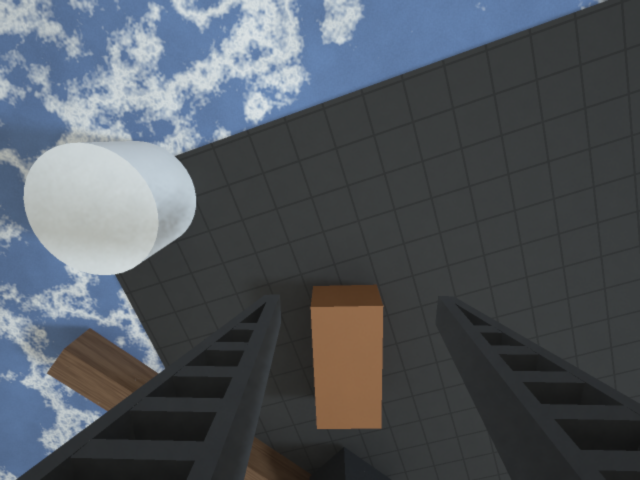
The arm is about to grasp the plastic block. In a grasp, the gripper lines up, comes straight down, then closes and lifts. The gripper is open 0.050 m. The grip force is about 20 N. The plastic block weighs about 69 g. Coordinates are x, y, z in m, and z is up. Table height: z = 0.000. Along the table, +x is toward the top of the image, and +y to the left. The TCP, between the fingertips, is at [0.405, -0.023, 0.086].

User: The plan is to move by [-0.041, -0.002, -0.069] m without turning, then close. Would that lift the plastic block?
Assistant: Yes
